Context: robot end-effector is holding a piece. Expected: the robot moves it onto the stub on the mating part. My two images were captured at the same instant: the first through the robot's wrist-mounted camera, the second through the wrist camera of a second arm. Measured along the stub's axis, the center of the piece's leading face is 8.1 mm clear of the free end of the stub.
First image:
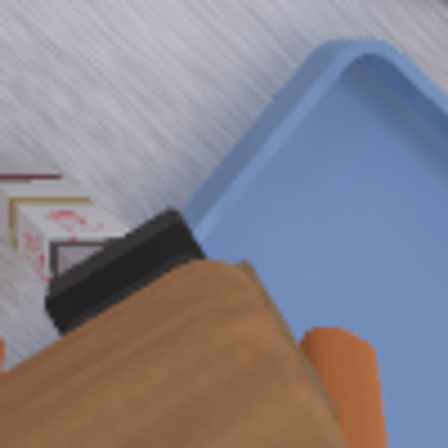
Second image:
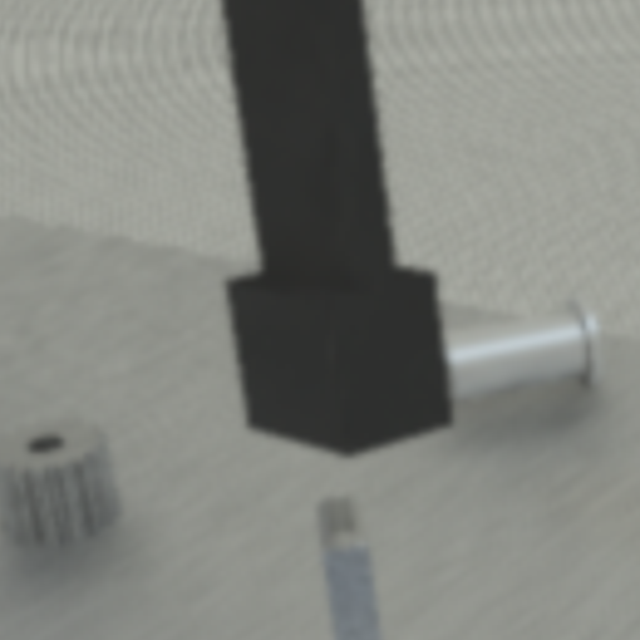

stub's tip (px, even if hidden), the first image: (124, 292)
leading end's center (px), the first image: (136, 288)
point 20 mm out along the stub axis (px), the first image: (157, 324)
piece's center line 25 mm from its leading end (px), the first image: (144, 331)
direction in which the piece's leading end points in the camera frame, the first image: [-0.04, -0.24, 0.97]
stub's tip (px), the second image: (340, 514)
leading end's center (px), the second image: (349, 427)
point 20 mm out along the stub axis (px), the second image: (310, 301)
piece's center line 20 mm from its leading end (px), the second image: (317, 196)
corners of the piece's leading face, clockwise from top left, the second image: (243, 429), (351, 397), (458, 425), (347, 459)
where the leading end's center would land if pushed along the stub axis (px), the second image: (361, 511)
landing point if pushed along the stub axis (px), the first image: (124, 276)
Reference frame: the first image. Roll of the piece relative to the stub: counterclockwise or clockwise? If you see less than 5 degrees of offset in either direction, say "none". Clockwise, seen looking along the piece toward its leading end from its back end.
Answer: counterclockwise
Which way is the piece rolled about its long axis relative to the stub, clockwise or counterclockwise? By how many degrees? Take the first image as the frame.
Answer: 31 degrees counterclockwise
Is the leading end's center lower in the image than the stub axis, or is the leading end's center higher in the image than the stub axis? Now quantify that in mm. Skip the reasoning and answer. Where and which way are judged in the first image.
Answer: 1.9 mm higher
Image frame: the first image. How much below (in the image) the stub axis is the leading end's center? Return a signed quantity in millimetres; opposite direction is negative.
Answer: -1.9
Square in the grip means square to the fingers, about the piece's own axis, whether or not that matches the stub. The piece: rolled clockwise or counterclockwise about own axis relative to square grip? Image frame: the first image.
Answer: counterclockwise
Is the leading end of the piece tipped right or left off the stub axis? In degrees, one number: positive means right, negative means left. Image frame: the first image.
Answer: 9
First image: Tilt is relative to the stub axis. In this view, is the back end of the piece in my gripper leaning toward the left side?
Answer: Yes
